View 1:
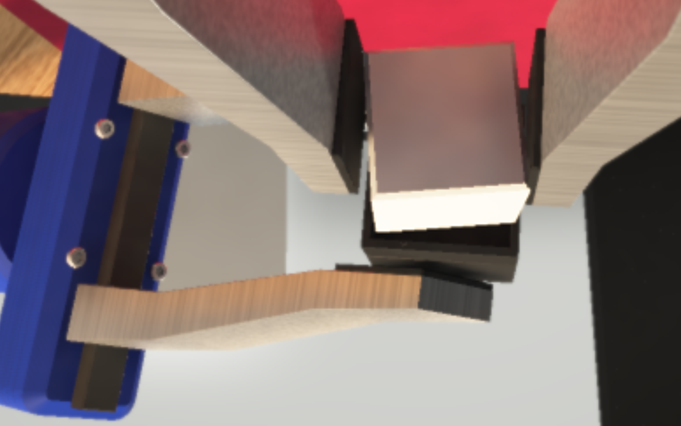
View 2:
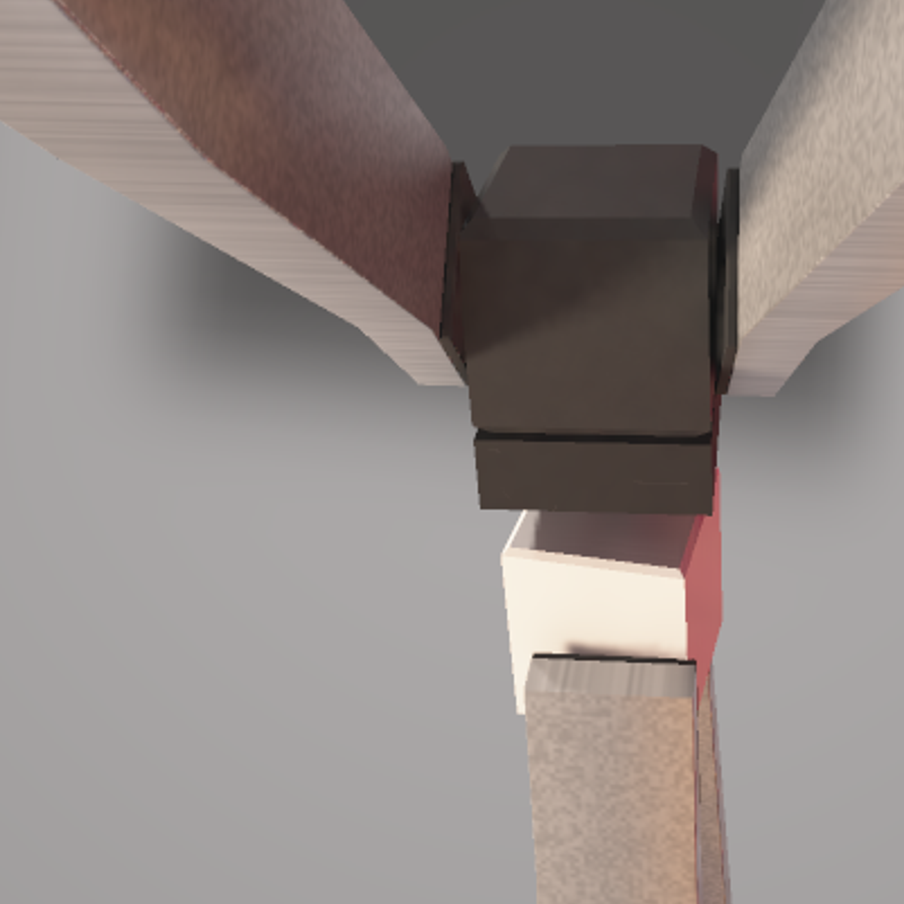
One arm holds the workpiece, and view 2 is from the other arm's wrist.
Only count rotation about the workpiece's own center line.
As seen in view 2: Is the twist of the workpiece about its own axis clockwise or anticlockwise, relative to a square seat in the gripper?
clockwise
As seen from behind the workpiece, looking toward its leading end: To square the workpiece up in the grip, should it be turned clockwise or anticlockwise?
clockwise
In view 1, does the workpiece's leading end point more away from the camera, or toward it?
away
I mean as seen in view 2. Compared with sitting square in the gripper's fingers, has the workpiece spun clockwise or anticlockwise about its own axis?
clockwise
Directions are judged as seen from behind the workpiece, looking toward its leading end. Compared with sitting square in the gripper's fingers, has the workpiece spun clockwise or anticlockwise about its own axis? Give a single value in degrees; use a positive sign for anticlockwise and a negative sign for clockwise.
+8
